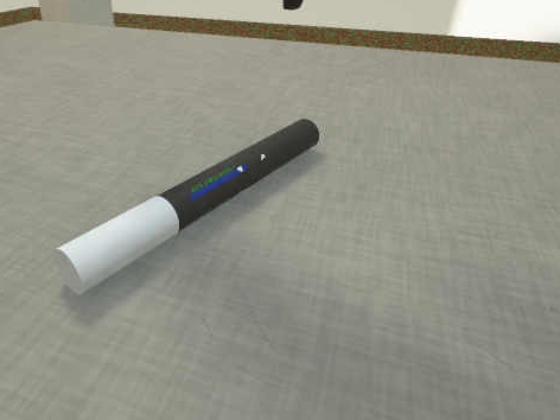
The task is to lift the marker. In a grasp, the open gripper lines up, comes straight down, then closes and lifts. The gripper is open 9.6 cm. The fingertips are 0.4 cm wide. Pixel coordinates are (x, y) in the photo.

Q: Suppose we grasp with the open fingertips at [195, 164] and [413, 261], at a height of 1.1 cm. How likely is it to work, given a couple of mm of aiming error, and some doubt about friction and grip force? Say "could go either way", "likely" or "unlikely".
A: could go either way
